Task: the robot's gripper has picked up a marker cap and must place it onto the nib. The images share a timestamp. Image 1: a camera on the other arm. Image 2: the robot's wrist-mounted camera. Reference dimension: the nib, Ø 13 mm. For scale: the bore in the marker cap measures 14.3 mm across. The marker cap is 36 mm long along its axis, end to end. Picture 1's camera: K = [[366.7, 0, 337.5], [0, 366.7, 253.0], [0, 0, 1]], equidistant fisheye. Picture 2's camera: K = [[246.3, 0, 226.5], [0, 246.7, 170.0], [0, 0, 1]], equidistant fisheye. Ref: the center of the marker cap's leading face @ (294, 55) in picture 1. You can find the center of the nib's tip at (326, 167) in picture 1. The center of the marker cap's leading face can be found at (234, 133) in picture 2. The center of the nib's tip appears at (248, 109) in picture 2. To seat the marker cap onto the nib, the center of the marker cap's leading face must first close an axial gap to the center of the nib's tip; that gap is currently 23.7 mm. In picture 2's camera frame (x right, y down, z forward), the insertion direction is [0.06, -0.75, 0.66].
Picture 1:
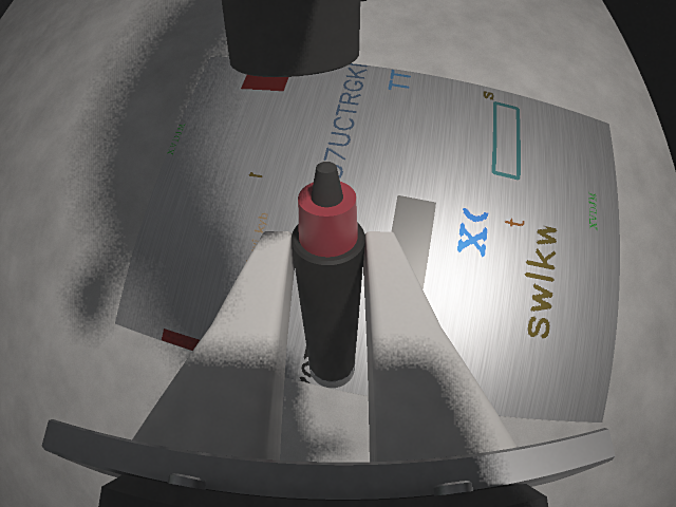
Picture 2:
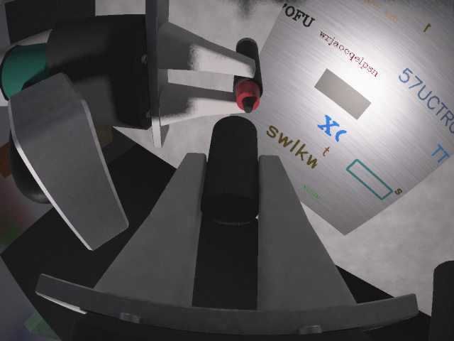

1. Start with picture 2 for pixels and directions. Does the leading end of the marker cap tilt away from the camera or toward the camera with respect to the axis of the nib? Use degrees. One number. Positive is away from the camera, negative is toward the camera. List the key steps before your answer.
Leading end at (234, 133)
30 mm back along its center line: (230, 194)
If it were straight, that would be at (231, 194)
The difference has a component of 0.1 px toward the camera
At about 1.84 px/mm, that's 0.1 / 1.84 = 0.1 mm
Its tail end leans asin(0.1 / 30) = 0° that way
=> 0
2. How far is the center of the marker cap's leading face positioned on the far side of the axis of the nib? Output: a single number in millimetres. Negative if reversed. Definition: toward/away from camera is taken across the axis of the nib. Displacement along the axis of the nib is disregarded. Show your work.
Picture 2: leading end at (234, 133), nib at (248, 109)
Picture 1: leading end at (294, 55), nib at (326, 167)
Let g be the gap along the axis, d the offset away from picture 2's camera, and s the offset to the right in picture 2
s ≈ -5.6 mm
In picture 2 it looks 9.4 mm out along the axis: 0.57 g + 0.82 d + 0.03 s = 9.4
In picture 1 it looks 16.1 mm out along the axis: 0.82 g + 0.06 d + 0.56 s = 16.1
Solving: g = 23.8 mm, d = -4.9 mm
=> -4.9
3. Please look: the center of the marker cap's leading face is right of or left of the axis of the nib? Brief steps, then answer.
Leading end at (234, 133), nib at (248, 109)
Gap along the axis ≈ 23.7 mm
Pushed straight on, it lands at (236, 101)
Its miss has a component of 11.8 px left
Scale that way ≈ 2.09 px/mm
Offset = 11.8 / 2.09 = 5.6 mm
=> left
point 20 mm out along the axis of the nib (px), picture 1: (324, 65)
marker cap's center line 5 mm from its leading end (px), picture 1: (292, 22)
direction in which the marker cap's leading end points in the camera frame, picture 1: [0.00, 0.67, 0.75]
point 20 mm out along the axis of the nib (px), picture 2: (248, 136)
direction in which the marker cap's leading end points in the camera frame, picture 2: [0.07, -0.75, 0.66]
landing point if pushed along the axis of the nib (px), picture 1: (303, 187)
